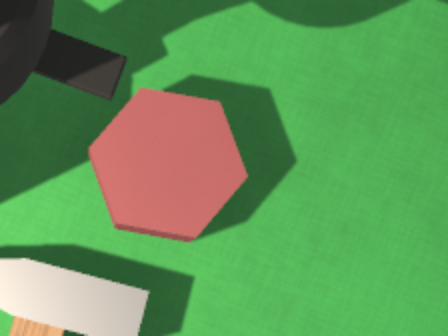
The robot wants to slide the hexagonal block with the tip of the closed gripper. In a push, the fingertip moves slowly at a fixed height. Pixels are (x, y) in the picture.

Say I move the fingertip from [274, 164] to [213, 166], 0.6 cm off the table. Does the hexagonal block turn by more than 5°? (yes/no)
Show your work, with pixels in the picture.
In the picture, it goes mostly left.
The center of mass is at [165, 167].
The push's line passes through the center of mass.
Pushing left, through the center of mass, slides it with almost no turn.
Answer: no
